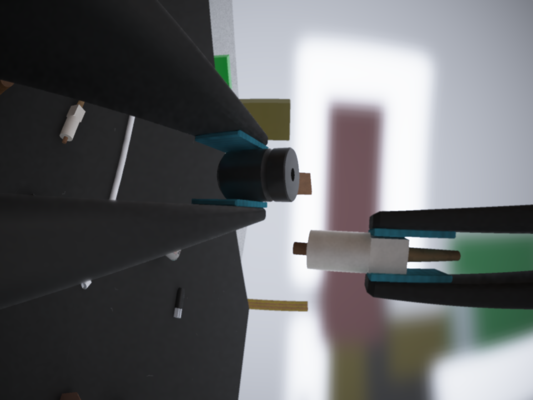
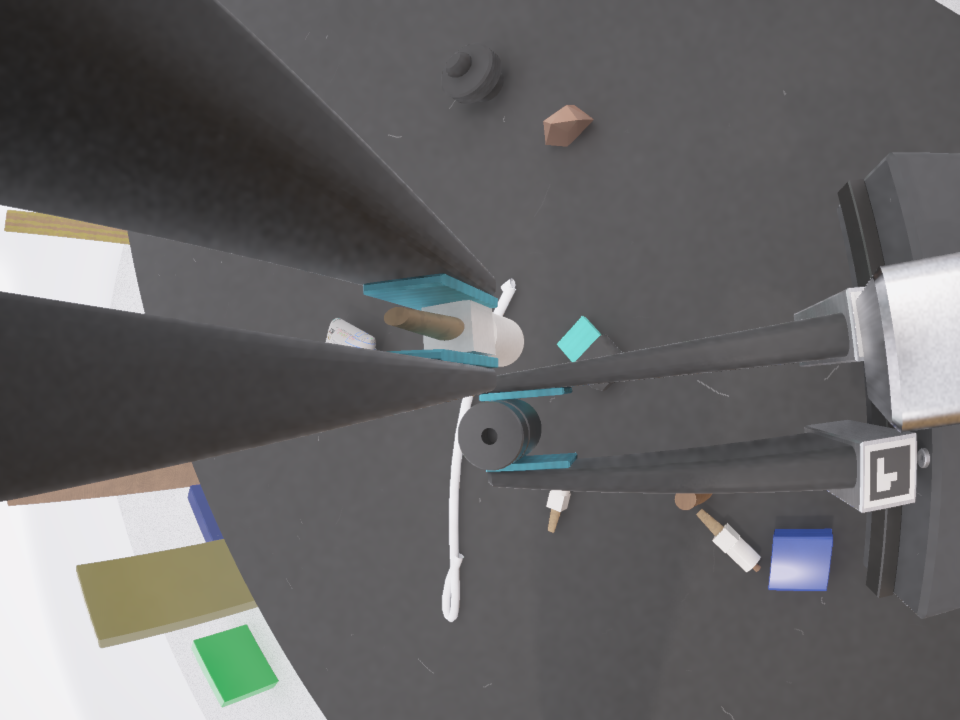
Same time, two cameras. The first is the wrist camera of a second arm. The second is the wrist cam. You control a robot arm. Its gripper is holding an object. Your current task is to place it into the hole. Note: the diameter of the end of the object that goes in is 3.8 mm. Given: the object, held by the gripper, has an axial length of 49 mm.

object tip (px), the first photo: [293, 248]
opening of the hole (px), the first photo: [292, 174]
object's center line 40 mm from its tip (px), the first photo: [430, 255]
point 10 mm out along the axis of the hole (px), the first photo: [323, 174]
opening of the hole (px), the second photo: [489, 436]
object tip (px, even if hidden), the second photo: [507, 343]
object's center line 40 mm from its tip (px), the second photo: [425, 323]
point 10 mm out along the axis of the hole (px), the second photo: [476, 440]
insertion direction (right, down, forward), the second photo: [0.32, 0.03, 0.95]
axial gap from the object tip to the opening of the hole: 3.1 mm
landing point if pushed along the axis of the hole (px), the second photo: [510, 344]
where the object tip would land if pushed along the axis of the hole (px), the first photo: [283, 247]

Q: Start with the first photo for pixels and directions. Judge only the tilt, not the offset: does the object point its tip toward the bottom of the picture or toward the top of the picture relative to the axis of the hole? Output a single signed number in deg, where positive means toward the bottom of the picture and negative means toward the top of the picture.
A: -1

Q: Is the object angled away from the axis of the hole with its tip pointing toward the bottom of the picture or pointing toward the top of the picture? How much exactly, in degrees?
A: up, 1°

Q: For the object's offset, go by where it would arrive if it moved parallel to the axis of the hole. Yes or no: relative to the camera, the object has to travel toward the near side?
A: No

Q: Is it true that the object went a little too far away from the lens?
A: No

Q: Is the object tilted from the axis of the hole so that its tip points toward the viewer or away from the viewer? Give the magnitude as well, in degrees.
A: toward, 4°

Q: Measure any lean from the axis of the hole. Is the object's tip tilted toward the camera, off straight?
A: Yes.

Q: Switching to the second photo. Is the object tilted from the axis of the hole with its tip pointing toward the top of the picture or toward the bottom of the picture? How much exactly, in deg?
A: down, 1°

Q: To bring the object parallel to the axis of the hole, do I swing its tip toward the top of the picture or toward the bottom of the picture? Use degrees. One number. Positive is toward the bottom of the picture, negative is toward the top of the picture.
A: -1
